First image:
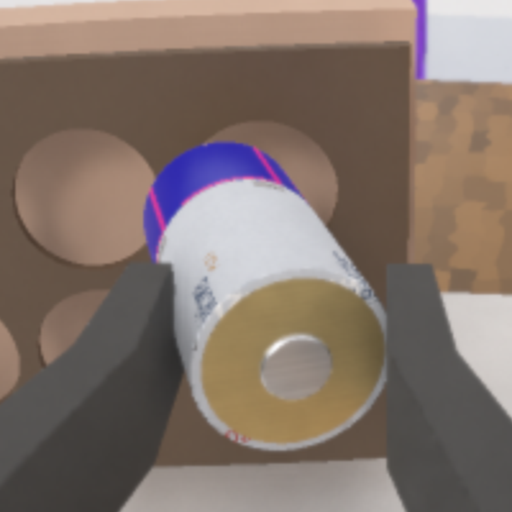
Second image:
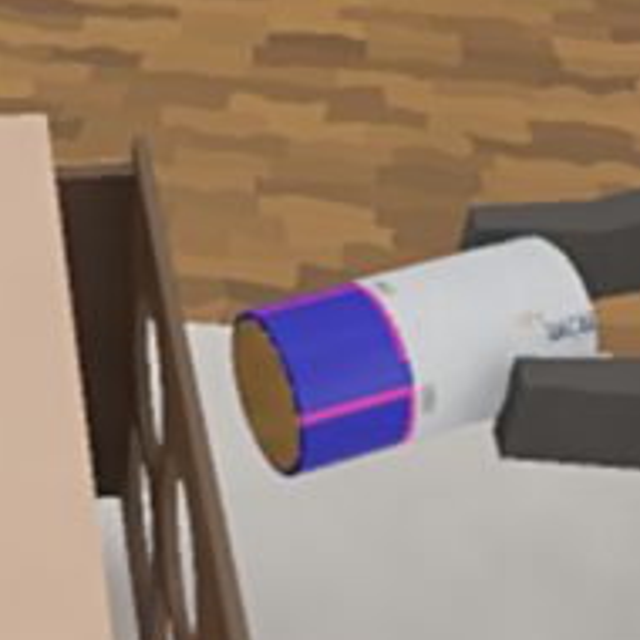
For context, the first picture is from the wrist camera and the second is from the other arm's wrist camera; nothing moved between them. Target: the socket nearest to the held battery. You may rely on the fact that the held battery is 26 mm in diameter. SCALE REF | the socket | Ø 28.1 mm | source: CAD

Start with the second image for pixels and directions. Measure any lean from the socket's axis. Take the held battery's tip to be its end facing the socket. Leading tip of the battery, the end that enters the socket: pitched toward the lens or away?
Toward the lens

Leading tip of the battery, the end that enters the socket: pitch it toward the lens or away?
Away

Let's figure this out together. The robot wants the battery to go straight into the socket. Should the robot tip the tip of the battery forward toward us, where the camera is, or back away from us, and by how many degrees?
Back away from us, 8 degrees.

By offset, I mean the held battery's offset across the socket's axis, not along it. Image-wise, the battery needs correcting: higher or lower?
Higher

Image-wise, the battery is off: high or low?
Low

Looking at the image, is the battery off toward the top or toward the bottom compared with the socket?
It's off toward the bottom of the image.

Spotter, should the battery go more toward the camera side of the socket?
No

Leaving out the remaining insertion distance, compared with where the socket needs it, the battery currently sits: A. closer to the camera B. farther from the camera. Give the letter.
A

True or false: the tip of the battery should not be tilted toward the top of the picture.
False
